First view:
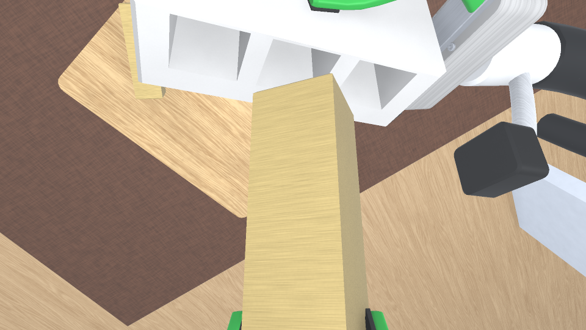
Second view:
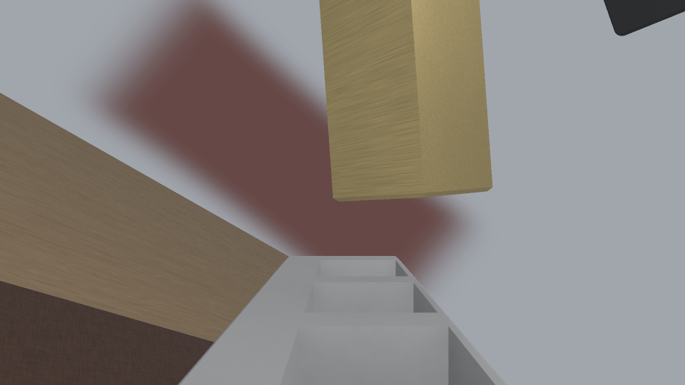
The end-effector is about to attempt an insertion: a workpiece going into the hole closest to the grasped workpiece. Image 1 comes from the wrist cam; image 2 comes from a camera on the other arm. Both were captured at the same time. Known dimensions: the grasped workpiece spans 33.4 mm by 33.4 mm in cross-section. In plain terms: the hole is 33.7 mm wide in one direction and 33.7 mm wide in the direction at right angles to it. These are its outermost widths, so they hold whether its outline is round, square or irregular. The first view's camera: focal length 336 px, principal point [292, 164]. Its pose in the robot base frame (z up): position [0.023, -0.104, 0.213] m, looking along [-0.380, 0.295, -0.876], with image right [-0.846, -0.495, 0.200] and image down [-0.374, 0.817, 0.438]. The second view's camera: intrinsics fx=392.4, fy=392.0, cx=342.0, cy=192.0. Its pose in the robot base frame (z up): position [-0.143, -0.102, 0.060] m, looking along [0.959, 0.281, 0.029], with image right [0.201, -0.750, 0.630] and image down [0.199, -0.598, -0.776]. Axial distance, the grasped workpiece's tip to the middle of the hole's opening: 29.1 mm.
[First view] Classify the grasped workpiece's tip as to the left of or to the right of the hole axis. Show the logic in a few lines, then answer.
Tip at [306, 102], hole at [296, 71]
Gap along the axis ≈ 29.1 mm
Pushed straight in, it lands at [303, 51]
Its miss has a component of 8.2 px right
Scale that way ≈ 2.06 px/mm
Offset = 8.2 / 2.06 = 4.0 mm
Answer: right

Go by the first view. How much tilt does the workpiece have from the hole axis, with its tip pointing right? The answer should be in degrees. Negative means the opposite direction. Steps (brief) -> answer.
Tip at [306, 102]
50 mm back along its center line: [308, 217]
If it were straight, that would be at [311, 214]
The difference has a component of 3.5 px left
At about 2.69 px/mm, that's 3.5 / 2.69 = 1.3 mm
Its tail end leans asin(1.3 / 50) = 1° that way, so its tip points right
Answer: 1

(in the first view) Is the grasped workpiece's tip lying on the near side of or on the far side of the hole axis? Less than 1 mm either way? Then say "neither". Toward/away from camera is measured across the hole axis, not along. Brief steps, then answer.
The first view: tip at [306, 102], hole at [296, 71]
The second view: tip at [412, 196], hole at [366, 295]
Let g be the gap along the axis, d the offset away from the first view's camera, and s the offset to the right in the first view
s ≈ 4.0 mm
In the first view it looks 13.3 mm out along the axis: 0.75 g + 0.66 d - 0.01 s = 13.3
In the second view it looks 28.7 mm out along the axis: 0.97 g - 0.11 d - 0.23 s = 28.7
Solving: g = 29.1 mm, d = -12.8 mm
Answer: near side

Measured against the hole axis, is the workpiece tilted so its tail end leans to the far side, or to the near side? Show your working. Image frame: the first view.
Tip at [306, 102]
50 mm back along its center line: [308, 217]
If it were straight, that would be at [311, 214]
The difference has a component of 2.5 px to the far side
At about 0.78 px/mm, that's 2.5 / 0.78 = 3.2 mm
Its tail end leans asin(3.2 / 50) = 4° that way, so its tip points to the near side
Answer: far side

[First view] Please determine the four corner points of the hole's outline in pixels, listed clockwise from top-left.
[273, 38], [341, 55], [314, 96], [255, 85]

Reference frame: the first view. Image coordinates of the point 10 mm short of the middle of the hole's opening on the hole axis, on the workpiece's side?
[296, 87]

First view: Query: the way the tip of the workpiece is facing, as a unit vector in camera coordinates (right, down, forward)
[0.00, -0.93, 0.37]

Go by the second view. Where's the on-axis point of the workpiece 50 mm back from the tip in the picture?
[400, 29]

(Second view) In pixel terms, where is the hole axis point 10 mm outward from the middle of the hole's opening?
[366, 261]

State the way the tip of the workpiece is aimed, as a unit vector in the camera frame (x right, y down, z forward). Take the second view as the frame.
[0.07, 1.00, 0.00]

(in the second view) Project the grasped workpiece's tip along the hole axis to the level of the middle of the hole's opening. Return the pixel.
[412, 294]

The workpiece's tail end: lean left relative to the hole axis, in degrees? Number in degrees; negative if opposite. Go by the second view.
4

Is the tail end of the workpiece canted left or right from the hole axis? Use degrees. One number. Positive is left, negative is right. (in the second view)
4
